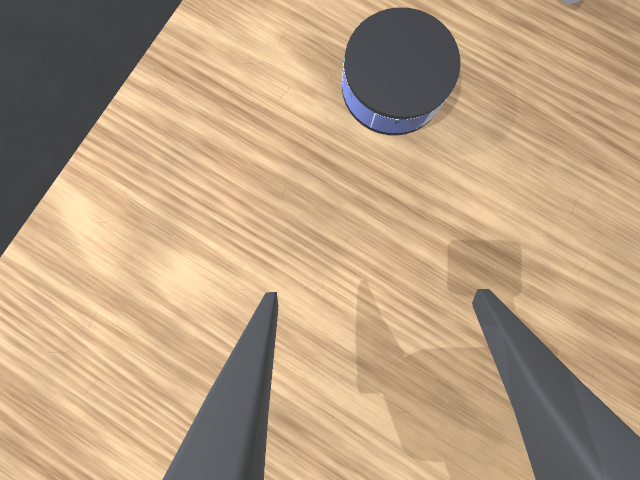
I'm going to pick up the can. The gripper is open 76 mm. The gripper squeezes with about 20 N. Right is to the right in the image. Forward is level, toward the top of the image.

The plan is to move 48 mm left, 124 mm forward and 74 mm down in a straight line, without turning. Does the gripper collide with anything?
No.
